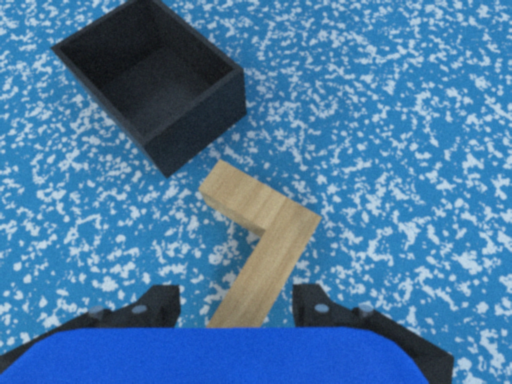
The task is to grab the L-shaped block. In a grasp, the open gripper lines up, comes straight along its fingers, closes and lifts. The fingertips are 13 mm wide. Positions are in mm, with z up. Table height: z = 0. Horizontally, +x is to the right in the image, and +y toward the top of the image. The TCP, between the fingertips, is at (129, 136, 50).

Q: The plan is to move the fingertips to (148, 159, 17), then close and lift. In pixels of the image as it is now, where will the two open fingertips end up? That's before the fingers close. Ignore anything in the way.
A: (233, 254) and (318, 254)

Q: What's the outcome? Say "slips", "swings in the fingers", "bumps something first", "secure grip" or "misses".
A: secure grip

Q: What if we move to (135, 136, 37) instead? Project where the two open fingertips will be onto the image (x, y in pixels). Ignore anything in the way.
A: (201, 298) and (302, 298)

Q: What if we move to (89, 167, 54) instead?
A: (96, 225) and (201, 224)

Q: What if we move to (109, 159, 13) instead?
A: (166, 257) and (249, 256)

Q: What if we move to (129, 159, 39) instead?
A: (190, 248) and (287, 247)

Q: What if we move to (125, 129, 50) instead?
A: (170, 316) and (284, 315)

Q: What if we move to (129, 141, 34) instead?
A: (189, 286) and (288, 286)
